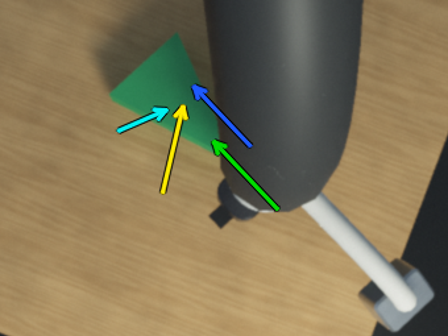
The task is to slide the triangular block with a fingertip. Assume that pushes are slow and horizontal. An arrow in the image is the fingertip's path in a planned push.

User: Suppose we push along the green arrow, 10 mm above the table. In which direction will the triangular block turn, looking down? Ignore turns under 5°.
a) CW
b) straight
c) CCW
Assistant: b
